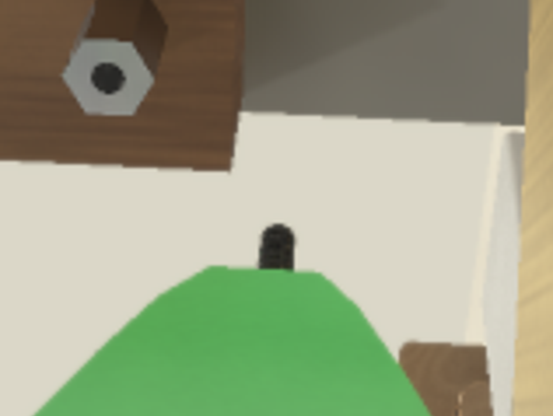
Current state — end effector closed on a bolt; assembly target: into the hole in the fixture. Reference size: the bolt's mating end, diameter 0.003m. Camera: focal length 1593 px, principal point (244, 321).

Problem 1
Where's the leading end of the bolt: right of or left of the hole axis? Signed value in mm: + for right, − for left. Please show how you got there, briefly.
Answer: Leading end at (278, 237), hole at (108, 78)
Gap along the axis ≈ 25.3 mm
Pushed straight in, it lands at (290, 107)
Its miss has a component of 184.0 px right
Scale that way ≈ 10.32 px/mm
Offset = 184.0 / 10.32 = 17.8 mm
Final answer: 17.8

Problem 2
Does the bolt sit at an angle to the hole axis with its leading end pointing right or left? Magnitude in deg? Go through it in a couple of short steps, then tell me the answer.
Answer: Leading end at (278, 237)
10 mm back along its center line: (272, 301)
If it were straight, that would be at (272, 301)
The difference has a component of 0.4 px right
At about 12.67 px/mm, that's 0.4 / 12.67 = 0.0 mm
Its rear end leans asin(0.0 / 10) = 0° that way
Final answer: 0°

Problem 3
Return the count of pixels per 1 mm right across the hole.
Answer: 10.4

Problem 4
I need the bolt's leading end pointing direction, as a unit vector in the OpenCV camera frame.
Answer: [0.06, -0.55, 0.83]
